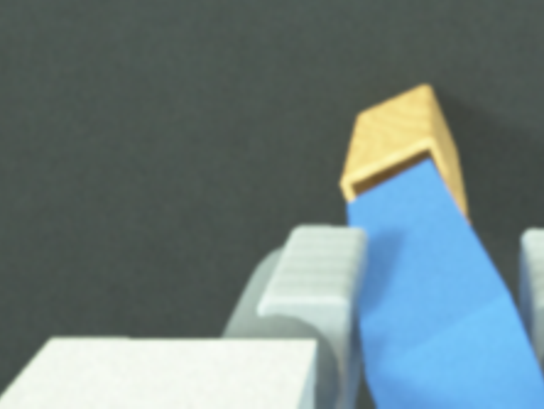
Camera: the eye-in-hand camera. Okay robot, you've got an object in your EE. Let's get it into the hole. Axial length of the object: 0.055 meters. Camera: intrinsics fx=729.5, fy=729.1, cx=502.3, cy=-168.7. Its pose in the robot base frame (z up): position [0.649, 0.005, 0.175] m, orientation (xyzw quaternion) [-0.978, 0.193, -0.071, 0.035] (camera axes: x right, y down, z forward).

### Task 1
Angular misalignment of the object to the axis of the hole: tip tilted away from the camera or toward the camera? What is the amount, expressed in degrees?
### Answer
6° away
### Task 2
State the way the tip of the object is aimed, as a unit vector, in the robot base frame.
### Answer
[-0.14, -0.05, -0.99]
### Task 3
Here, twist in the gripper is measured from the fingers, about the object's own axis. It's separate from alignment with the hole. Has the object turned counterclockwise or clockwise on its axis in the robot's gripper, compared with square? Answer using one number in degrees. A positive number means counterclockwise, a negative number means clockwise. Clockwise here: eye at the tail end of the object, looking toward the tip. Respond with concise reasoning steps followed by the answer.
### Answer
Across its tip, its midline runs from [364, 246] to [446, 200]
Square in the fingers, that would run from [361, 225] to [450, 221]
So it's rolled about 26° counterclockwise
Final answer: 26
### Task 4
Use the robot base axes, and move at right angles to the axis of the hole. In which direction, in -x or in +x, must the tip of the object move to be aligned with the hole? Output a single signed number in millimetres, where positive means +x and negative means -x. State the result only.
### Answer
0.0
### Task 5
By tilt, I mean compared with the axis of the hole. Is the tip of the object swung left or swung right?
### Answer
It's swung left.
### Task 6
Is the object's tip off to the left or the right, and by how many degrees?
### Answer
The left, 6°
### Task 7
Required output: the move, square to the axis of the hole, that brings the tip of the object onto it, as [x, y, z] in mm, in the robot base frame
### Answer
[0.0, 0.1, 0.0]
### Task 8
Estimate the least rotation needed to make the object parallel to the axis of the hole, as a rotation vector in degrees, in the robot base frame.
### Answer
[3, -8, 0]
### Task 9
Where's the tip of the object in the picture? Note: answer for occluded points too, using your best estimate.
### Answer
[406, 223]
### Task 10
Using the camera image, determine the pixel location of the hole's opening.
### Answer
[406, 205]
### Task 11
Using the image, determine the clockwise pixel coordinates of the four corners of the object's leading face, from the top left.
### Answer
[347, 202], [430, 159], [463, 243], [381, 290]
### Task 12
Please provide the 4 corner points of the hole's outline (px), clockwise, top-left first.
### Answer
[349, 184], [429, 146], [462, 226], [382, 266]
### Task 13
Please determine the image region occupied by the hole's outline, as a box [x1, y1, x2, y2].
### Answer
[349, 146, 462, 266]
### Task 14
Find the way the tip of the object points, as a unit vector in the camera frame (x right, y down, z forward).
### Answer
[-0.23, 0.19, 0.95]
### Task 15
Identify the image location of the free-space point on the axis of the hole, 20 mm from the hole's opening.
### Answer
[405, 259]
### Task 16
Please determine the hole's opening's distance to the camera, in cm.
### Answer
14.6 cm
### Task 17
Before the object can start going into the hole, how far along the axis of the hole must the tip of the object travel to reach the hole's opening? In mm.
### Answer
7.1 mm
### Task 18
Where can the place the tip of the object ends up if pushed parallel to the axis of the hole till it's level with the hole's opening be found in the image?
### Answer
[406, 205]
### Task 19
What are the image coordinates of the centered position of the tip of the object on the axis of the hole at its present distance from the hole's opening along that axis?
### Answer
[406, 222]
